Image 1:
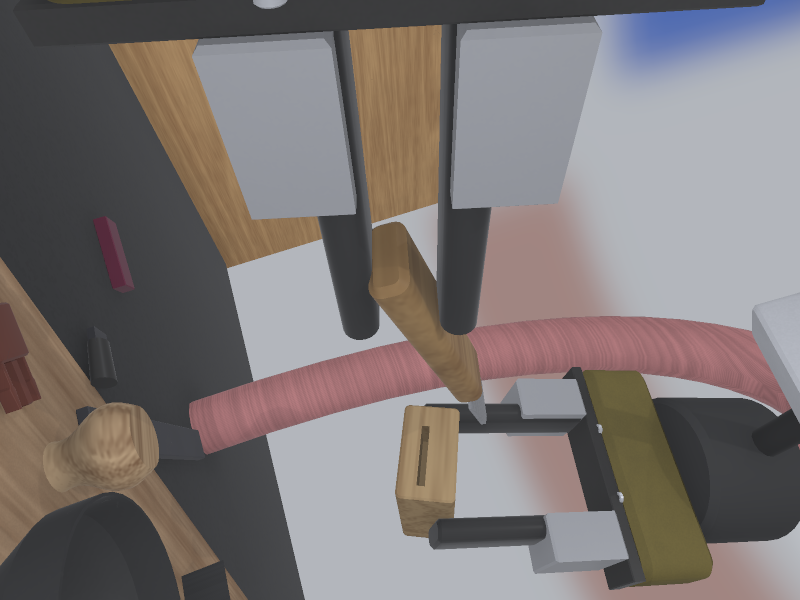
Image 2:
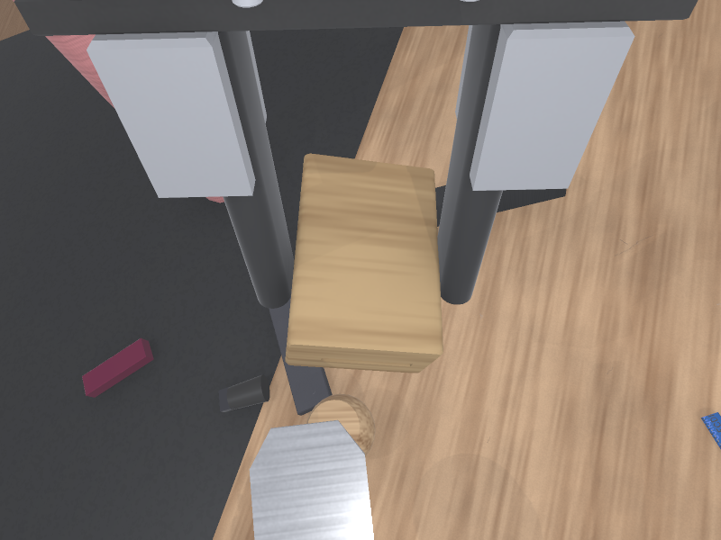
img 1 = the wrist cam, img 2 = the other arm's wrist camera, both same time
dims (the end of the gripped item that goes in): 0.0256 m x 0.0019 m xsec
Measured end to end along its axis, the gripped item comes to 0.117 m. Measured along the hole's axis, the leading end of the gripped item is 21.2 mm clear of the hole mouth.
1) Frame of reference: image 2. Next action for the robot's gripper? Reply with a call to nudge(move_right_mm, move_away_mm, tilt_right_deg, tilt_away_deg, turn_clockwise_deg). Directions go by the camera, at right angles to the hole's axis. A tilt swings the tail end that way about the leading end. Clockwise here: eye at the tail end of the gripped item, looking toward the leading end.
nudge(15.3, 26.4, -8, -16, 8)

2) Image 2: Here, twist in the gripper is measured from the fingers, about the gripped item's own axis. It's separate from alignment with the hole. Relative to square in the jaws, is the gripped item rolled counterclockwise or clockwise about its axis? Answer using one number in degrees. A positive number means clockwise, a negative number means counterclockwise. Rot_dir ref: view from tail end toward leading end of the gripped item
-1

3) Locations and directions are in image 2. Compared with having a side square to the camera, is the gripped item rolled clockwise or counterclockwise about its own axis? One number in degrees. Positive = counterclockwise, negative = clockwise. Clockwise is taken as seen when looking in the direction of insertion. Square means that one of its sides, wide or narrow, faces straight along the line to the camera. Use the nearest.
5

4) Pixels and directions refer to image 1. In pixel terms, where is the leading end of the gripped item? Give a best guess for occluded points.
(483, 399)

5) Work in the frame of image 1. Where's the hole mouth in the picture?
(423, 454)

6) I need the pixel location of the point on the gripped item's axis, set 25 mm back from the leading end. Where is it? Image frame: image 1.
(470, 380)

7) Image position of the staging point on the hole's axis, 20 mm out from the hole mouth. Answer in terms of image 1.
(422, 436)

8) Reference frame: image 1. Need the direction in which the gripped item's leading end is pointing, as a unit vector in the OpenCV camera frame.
[0.33, 0.45, 0.83]

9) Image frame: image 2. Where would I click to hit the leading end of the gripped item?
(304, 424)

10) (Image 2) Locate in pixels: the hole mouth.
(366, 362)

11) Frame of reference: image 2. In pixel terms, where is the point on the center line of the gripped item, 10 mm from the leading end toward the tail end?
(308, 470)

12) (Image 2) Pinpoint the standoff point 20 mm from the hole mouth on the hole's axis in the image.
(365, 433)

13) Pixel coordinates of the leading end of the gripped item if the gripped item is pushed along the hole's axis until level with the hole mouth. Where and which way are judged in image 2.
(310, 333)

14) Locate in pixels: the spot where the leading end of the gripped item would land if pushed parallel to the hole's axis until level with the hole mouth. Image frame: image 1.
(480, 420)
